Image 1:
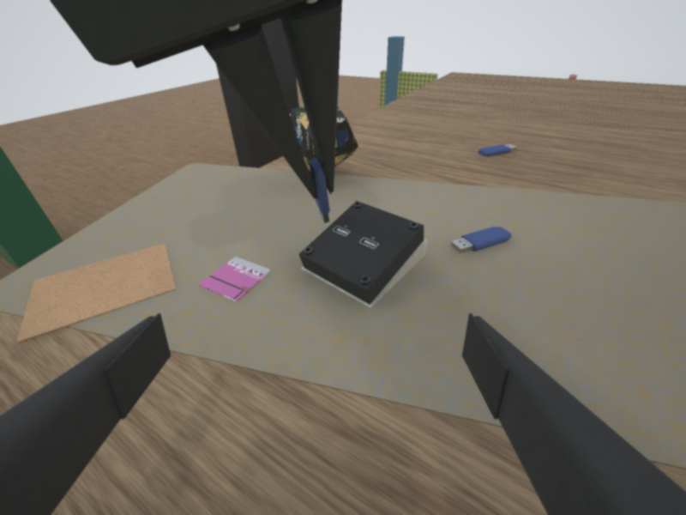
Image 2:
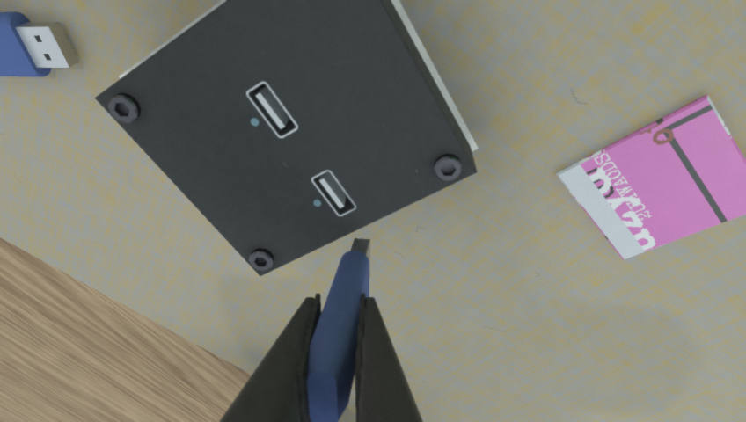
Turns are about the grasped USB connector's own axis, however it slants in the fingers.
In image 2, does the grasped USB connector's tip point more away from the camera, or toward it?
Away
